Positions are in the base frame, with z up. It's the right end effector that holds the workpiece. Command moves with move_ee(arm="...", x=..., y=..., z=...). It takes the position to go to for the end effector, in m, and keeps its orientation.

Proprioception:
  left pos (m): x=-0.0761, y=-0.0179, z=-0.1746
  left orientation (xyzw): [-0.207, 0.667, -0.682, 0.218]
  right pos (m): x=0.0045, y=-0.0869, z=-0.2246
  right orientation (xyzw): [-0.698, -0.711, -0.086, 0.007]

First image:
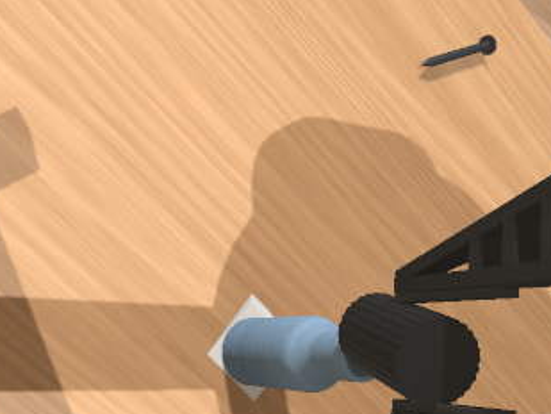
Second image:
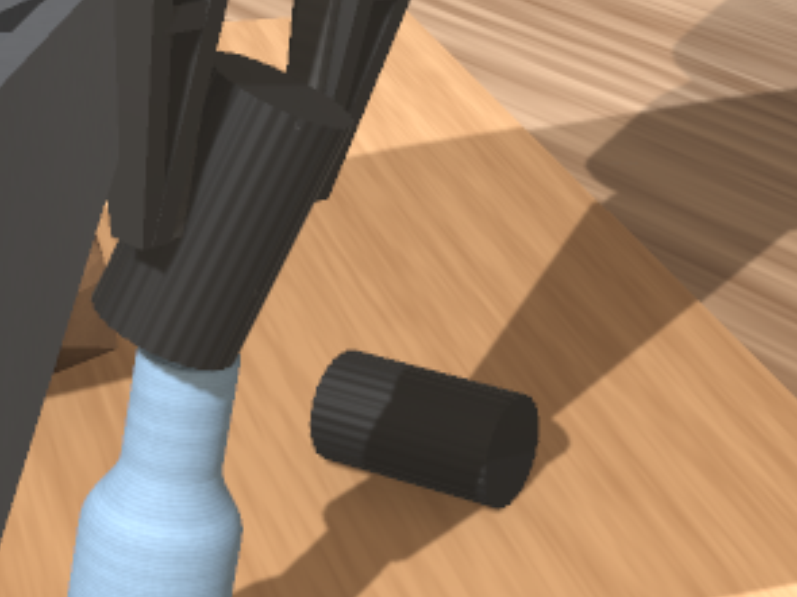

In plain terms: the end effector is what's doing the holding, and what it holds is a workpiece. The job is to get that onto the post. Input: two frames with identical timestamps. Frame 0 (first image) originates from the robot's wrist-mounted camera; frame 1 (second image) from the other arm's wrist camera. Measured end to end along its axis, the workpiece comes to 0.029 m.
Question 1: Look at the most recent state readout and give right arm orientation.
[-0.698, -0.711, -0.086, 0.007]
